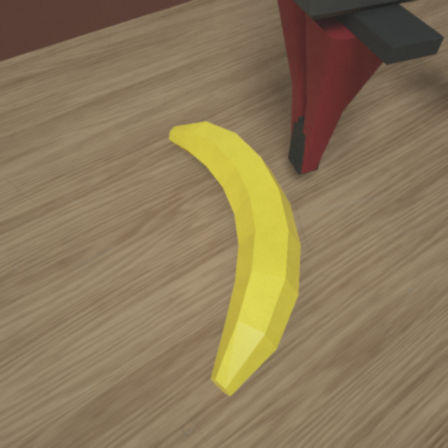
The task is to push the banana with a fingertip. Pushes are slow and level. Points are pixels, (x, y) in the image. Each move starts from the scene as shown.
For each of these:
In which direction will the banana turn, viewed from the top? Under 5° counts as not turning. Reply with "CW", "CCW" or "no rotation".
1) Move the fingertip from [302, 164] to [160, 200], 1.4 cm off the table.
CCW
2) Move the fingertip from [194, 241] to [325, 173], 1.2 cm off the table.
CCW
